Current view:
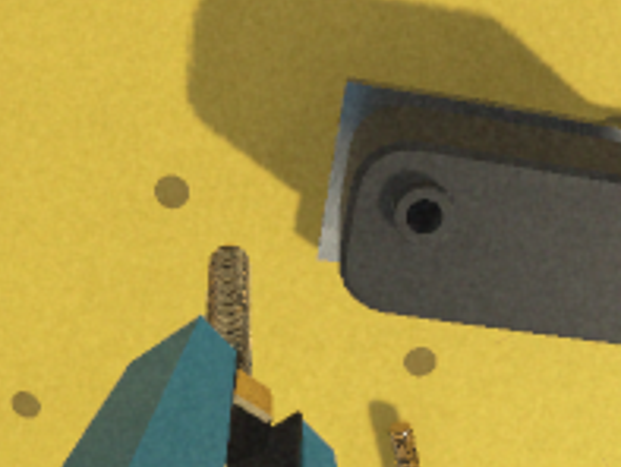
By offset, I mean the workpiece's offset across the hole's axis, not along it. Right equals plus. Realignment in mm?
31.4 mm
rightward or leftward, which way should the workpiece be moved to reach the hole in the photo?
rightward
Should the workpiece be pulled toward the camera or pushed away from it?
pushed
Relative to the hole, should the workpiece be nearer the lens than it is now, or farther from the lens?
Farther
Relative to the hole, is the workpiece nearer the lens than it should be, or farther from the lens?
Nearer
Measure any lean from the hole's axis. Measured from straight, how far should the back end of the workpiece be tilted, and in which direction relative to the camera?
8°, toward the camera
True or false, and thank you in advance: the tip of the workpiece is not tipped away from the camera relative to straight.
True
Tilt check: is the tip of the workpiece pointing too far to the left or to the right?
left
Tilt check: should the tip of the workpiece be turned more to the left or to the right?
right
